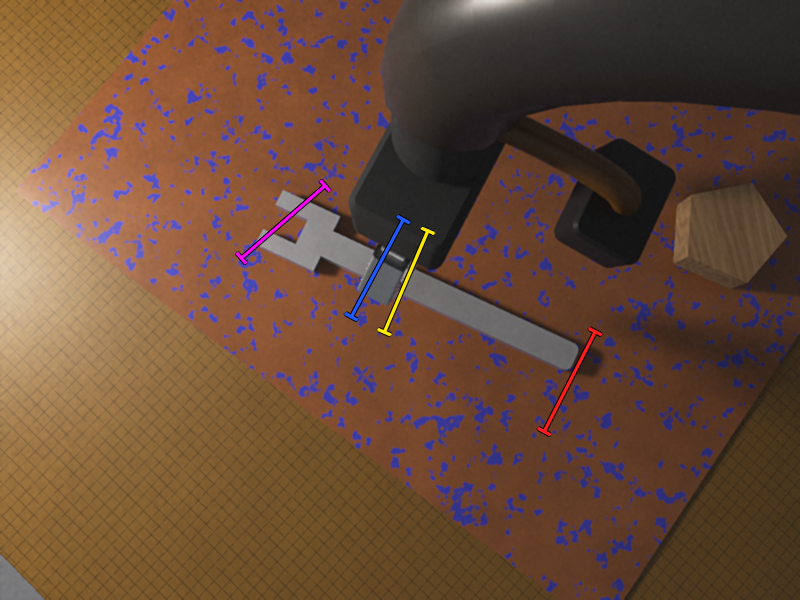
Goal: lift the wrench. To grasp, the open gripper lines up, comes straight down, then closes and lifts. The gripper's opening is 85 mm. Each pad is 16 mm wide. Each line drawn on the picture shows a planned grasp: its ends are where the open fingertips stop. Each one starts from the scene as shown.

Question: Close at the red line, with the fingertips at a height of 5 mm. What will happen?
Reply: It slips out as the fingers close.

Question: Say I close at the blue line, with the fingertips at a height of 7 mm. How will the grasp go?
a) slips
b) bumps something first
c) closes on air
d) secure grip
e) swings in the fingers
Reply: d

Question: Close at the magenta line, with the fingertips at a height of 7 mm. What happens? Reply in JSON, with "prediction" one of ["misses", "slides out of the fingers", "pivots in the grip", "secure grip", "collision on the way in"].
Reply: {"prediction": "pivots in the grip"}
